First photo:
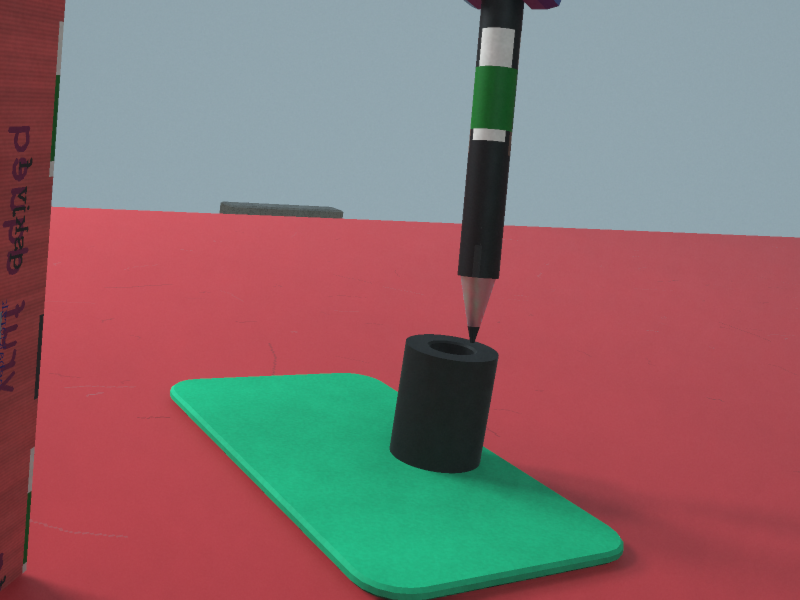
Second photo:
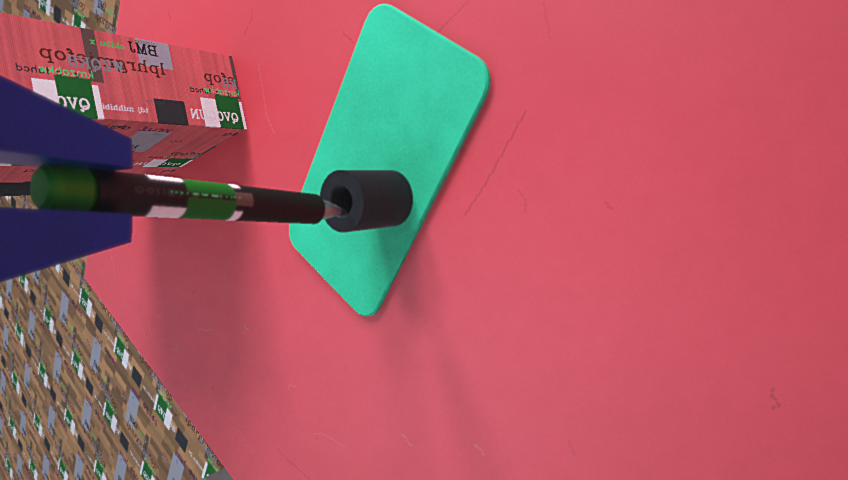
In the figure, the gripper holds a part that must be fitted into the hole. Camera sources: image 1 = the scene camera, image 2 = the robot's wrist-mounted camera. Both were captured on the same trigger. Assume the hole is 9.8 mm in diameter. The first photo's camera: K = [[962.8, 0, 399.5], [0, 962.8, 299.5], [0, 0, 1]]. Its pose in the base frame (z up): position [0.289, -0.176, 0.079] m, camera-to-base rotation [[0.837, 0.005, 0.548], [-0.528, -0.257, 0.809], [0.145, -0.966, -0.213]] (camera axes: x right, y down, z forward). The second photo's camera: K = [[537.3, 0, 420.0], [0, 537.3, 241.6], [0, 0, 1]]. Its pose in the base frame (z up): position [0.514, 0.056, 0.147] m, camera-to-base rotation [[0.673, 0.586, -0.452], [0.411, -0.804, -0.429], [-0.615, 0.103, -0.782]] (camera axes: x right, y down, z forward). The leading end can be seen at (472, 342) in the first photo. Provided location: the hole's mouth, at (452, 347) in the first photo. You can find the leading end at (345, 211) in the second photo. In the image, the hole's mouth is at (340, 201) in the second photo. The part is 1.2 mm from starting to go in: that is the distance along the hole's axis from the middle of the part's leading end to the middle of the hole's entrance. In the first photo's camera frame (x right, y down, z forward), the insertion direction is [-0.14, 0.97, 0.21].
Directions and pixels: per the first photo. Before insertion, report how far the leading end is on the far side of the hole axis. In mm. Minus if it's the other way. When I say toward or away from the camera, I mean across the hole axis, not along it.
2.2
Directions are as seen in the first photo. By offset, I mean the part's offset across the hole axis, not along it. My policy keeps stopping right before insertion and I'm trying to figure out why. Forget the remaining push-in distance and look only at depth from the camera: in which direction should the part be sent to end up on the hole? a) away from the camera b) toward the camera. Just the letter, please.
b
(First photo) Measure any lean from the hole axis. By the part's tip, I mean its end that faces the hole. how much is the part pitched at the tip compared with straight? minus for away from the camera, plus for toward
+7.2°
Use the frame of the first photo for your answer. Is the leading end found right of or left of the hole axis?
Right
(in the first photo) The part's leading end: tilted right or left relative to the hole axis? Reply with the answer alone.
Right
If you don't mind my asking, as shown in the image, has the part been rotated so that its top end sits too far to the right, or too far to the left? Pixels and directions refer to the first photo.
Its top end sits 4.3° too far to the left.
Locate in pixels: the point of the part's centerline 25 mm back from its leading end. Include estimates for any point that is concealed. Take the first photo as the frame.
(482, 226)
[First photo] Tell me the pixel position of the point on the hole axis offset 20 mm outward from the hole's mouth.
(467, 256)
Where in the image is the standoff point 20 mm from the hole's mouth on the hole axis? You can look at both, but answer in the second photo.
(290, 204)
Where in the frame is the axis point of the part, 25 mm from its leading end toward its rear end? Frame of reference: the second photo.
(286, 206)
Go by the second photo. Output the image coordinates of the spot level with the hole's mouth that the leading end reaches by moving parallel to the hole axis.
(348, 211)
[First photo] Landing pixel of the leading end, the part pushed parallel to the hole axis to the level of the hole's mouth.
(471, 348)
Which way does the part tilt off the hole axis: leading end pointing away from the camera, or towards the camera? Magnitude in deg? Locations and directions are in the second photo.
5.8° away
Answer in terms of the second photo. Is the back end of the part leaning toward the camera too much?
Yes
